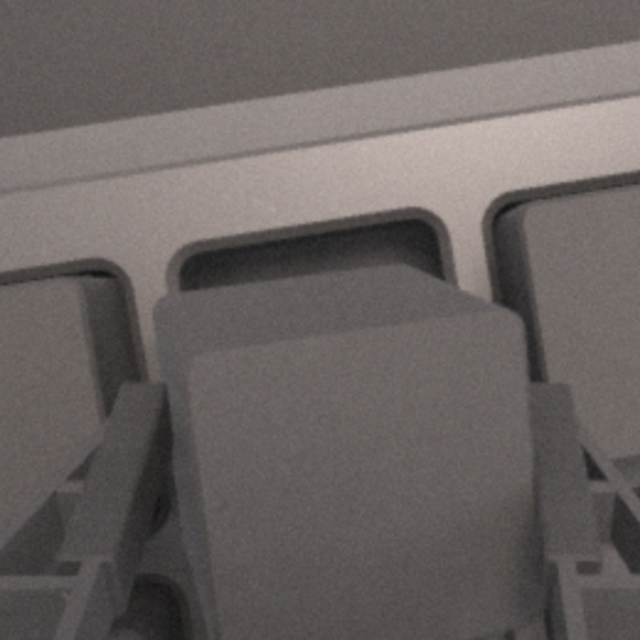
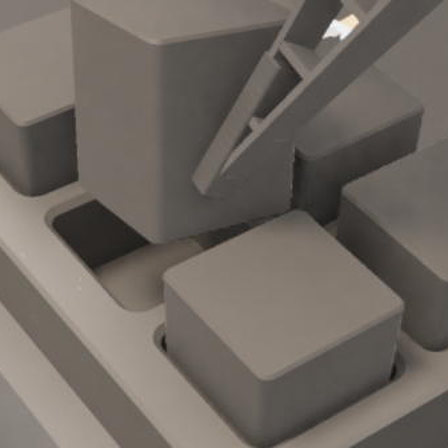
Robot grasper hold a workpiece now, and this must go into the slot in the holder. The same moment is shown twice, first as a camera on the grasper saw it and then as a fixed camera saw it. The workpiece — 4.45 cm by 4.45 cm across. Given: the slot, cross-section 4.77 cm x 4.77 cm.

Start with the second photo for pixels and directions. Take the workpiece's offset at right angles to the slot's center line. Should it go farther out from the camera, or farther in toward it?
Farther out from the camera, 1.3 mm.

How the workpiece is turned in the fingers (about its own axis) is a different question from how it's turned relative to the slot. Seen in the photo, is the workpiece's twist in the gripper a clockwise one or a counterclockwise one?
It's a counterclockwise twist.

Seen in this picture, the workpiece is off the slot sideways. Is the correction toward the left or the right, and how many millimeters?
Toward the left, 7.3 mm

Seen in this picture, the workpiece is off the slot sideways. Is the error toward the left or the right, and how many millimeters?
Toward the right, 7.3 mm

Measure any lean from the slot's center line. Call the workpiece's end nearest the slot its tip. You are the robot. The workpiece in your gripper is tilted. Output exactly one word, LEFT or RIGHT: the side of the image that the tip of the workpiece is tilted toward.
LEFT

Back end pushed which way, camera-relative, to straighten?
Toward the camera.

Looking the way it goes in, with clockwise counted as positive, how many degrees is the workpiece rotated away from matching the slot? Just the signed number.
+3
